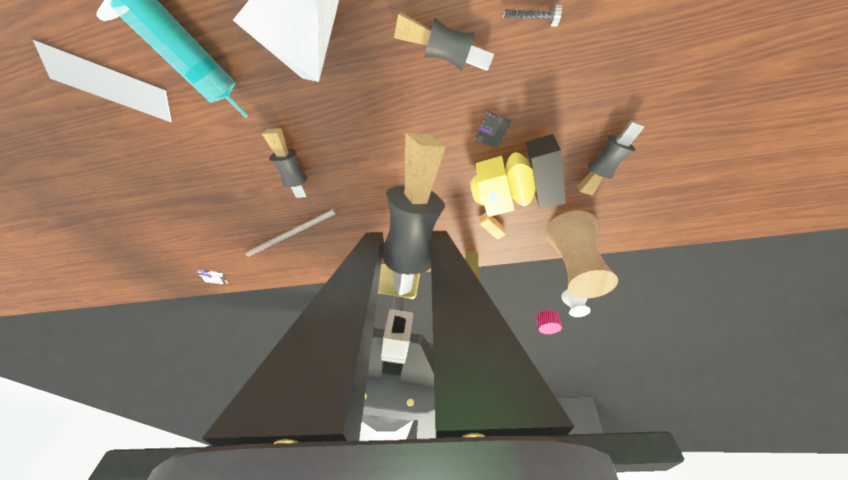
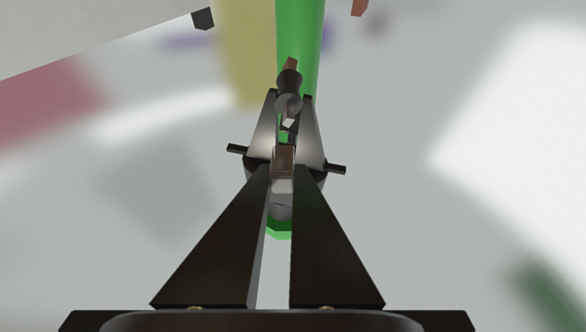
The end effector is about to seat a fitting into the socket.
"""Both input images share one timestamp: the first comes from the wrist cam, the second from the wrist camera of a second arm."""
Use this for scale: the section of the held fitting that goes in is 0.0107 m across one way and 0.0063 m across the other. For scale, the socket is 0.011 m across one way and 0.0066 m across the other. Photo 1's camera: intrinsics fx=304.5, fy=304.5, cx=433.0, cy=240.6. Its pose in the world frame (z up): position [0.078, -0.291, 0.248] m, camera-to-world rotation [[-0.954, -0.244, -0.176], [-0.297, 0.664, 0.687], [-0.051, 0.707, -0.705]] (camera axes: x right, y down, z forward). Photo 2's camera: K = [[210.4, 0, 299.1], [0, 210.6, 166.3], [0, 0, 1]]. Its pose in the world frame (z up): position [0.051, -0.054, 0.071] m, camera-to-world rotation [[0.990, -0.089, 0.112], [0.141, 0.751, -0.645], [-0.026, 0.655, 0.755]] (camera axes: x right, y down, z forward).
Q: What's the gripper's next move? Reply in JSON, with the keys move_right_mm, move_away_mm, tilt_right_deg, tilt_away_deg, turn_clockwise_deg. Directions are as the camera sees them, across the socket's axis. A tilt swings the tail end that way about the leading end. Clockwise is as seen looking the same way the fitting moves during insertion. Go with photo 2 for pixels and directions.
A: {"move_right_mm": -1.6, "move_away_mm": 0.5, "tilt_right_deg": 1, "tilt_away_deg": 8, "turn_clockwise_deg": 28}
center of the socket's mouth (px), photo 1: (399, 324)
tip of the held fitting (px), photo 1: (401, 286)
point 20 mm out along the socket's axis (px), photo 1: (402, 301)
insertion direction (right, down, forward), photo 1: [-0.16, 0.73, 0.66]
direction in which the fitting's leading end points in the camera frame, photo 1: [-0.17, 0.82, 0.54]
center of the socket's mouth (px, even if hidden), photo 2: (283, 154)
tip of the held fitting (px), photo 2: (288, 122)
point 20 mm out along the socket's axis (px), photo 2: (285, 133)
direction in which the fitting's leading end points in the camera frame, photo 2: [0.00, 0.88, -0.48]
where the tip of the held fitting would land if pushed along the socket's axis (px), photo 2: (286, 154)
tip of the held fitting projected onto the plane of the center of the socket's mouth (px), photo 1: (396, 323)
